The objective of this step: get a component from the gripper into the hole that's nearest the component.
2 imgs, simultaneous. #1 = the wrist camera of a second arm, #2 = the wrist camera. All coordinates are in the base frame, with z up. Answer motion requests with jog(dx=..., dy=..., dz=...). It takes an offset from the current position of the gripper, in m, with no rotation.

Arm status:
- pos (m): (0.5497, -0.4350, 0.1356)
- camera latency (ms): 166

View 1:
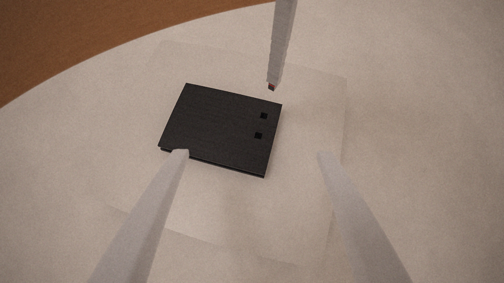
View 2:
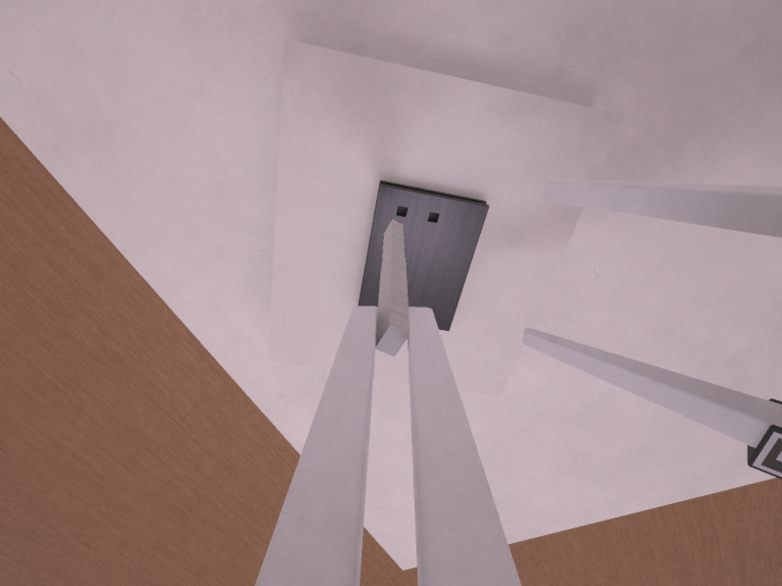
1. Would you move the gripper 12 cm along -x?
jog(dx=-0.1200, dy=0.0000, dz=0.0000)
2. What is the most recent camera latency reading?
166 ms
